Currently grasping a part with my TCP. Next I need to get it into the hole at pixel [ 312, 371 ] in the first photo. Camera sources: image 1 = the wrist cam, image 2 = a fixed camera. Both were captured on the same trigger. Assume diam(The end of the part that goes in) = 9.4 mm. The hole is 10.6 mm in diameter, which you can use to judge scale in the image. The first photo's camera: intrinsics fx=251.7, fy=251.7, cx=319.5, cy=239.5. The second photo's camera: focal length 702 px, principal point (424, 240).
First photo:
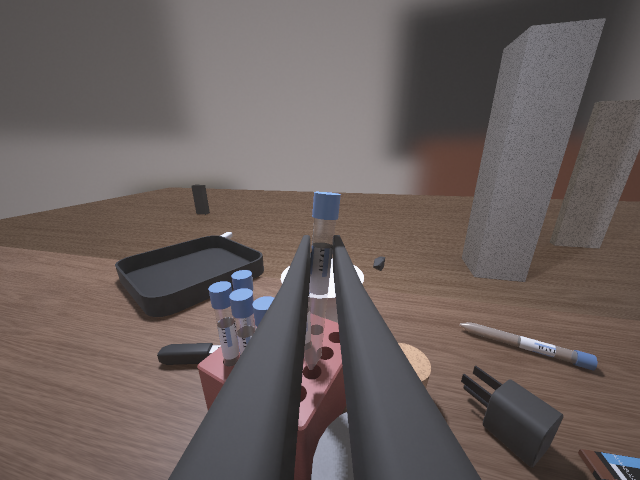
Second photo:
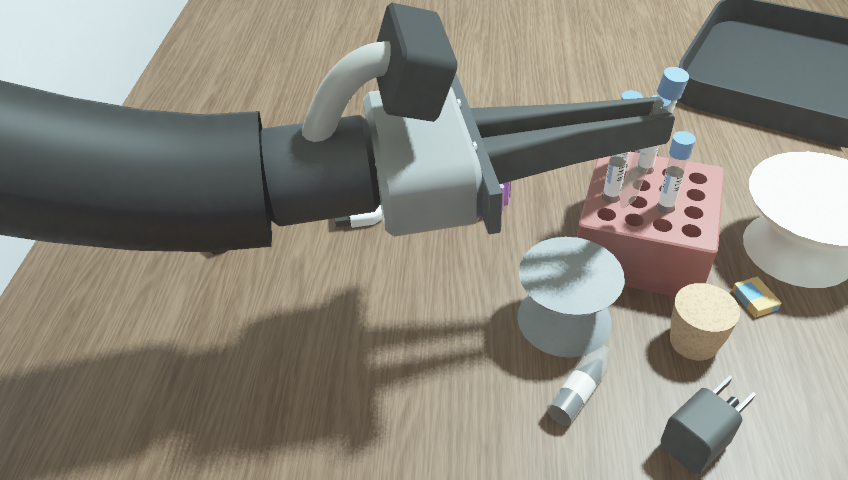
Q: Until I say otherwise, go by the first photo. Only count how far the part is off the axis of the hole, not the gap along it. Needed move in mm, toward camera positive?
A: -8.5 mm
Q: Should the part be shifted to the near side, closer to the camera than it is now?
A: No
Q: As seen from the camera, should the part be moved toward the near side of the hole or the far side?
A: far
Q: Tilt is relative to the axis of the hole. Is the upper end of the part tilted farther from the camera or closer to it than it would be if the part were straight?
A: farther
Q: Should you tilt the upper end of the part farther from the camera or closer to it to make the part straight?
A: closer
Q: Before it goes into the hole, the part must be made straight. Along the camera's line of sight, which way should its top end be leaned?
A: Toward the camera
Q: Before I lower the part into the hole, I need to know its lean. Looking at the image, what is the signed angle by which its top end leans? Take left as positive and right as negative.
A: -6°
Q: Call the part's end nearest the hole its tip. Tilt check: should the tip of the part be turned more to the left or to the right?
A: right
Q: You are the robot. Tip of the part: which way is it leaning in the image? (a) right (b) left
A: b
